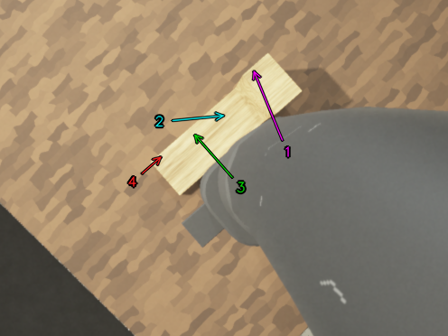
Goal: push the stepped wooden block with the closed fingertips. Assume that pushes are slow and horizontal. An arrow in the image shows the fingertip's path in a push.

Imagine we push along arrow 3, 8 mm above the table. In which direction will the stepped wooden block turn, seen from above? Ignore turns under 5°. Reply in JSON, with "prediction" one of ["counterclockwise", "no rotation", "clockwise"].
{"prediction": "clockwise"}
